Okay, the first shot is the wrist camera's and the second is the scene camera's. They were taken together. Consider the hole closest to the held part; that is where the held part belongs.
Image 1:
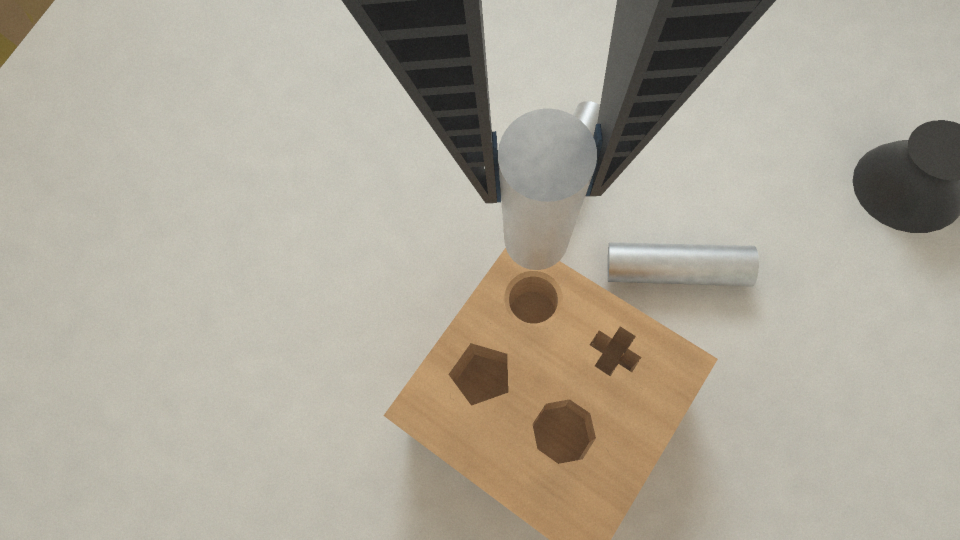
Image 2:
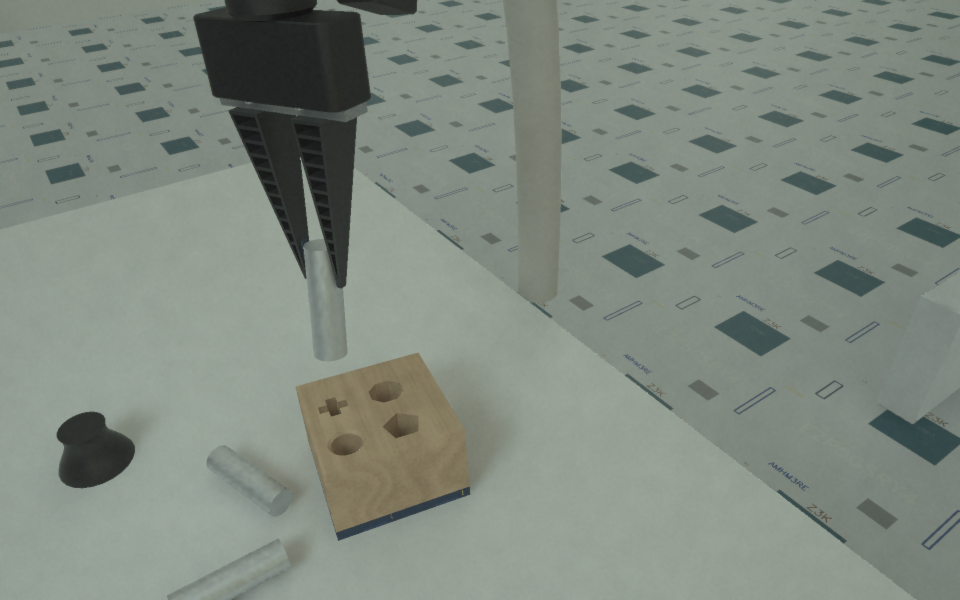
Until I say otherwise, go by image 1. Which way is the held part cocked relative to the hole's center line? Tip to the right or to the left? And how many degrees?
1° left
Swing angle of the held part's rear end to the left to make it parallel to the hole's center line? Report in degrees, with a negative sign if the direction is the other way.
1
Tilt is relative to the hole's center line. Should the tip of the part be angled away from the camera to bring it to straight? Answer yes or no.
no
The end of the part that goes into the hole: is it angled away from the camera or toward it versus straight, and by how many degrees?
Away from the camera, 8°
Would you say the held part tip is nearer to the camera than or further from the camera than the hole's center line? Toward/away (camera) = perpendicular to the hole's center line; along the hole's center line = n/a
nearer
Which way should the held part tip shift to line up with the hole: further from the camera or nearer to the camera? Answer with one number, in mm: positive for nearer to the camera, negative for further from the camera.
-1
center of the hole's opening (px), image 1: (533, 298)
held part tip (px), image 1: (536, 238)
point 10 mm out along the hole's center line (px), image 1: (533, 291)
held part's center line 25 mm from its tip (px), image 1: (539, 216)
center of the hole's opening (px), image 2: (346, 442)
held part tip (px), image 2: (330, 353)
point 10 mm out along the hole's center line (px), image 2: (344, 430)
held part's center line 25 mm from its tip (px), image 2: (327, 317)
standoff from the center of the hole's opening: 73 mm
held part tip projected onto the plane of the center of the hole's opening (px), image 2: (348, 441)
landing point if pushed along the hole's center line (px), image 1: (532, 301)
